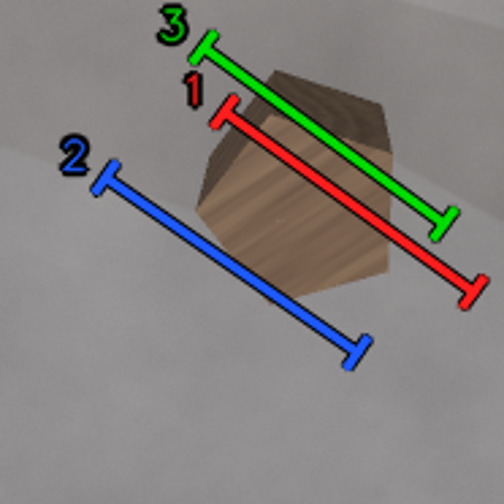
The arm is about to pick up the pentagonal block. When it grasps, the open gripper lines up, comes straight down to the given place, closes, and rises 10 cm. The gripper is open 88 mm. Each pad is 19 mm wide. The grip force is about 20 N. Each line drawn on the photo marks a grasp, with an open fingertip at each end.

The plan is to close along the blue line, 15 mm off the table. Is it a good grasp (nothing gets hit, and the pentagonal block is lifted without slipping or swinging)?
No.
